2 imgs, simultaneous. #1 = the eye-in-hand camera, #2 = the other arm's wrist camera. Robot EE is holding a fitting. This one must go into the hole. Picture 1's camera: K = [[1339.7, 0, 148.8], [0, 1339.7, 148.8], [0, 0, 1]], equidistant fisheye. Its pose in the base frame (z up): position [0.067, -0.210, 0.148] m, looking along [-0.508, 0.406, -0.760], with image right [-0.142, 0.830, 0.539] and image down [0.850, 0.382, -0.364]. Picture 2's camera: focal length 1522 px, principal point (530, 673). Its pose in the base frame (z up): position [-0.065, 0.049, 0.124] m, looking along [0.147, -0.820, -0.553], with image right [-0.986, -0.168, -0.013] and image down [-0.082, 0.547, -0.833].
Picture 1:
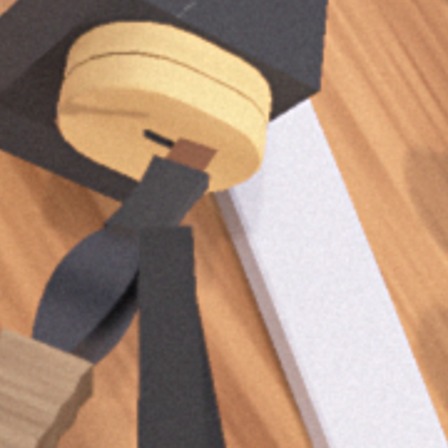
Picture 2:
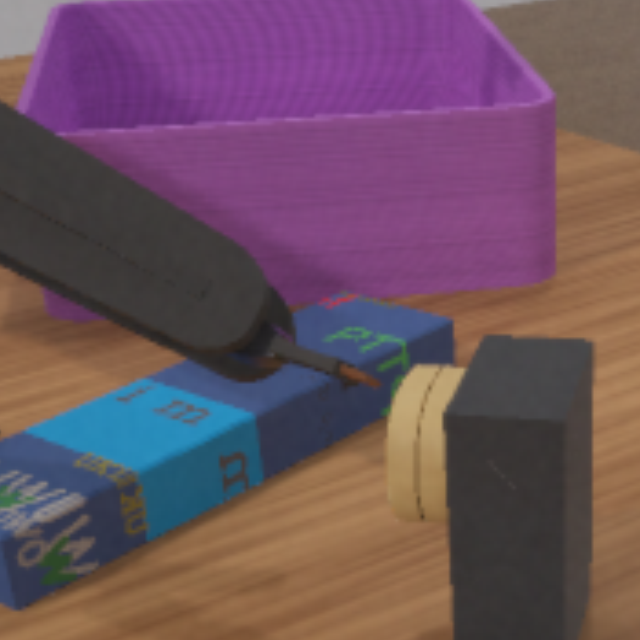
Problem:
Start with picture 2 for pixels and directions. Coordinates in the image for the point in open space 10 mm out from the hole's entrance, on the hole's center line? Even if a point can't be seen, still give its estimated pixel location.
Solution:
(339, 434)
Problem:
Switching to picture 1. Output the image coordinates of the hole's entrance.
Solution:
(161, 140)
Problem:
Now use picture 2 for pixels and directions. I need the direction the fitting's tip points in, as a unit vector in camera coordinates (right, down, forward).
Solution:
[0.83, 0.36, -0.43]
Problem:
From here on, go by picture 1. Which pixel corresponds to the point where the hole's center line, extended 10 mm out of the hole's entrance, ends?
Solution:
(149, 216)
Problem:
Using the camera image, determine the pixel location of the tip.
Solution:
(198, 146)
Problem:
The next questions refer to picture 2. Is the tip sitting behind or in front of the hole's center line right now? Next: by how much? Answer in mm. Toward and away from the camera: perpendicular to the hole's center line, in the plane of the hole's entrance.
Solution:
in front, 3.5 mm
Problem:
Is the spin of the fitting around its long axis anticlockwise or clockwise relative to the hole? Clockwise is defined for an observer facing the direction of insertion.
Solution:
anticlockwise
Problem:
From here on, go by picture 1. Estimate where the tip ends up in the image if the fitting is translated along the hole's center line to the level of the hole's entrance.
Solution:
(203, 113)
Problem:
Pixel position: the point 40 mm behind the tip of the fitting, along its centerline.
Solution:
(17, 405)
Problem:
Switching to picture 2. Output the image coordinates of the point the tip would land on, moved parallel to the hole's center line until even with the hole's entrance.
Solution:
(403, 383)
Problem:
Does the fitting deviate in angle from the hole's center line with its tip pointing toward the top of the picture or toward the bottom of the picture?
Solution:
down
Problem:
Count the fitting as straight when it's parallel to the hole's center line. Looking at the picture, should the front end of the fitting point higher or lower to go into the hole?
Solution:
higher
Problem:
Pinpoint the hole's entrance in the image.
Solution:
(407, 438)
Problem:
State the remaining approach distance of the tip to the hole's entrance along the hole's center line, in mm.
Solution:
4.4 mm
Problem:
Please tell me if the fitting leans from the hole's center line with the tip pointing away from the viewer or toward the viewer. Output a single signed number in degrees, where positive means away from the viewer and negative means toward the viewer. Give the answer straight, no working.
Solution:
-20.9
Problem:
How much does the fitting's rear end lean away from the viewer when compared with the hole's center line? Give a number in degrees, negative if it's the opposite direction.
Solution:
20.9
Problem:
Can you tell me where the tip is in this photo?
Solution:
(373, 381)
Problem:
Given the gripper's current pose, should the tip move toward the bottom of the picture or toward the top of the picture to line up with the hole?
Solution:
down
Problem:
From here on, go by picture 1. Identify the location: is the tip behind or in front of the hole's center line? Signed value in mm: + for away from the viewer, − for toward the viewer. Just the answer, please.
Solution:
-7.2
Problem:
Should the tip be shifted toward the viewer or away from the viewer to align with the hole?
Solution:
away
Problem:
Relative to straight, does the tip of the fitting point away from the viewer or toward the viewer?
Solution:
away
